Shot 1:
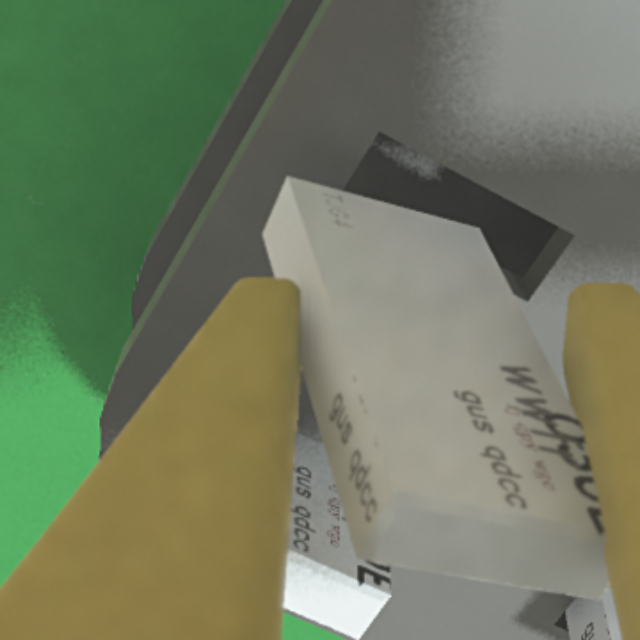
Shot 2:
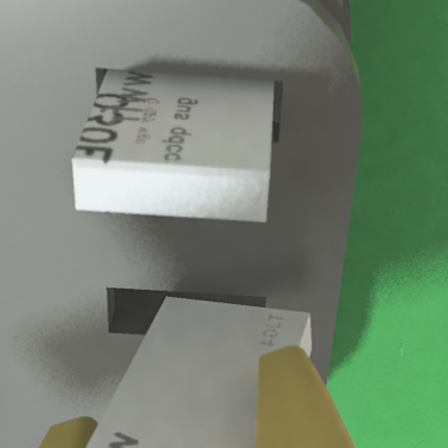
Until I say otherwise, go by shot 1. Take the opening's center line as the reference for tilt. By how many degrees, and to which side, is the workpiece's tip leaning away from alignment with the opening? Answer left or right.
11 degrees, left

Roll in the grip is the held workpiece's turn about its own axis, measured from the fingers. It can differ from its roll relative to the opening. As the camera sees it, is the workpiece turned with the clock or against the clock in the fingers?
with

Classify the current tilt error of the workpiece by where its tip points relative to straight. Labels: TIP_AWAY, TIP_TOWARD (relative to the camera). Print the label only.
TIP_TOWARD

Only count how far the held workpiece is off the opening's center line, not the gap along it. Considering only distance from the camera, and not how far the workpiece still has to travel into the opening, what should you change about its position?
Move it farther from the camera

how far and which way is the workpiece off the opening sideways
7.0 mm left

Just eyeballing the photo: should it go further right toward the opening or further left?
It should go further right.

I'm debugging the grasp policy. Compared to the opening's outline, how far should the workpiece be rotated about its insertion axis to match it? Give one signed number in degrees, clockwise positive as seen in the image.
7°
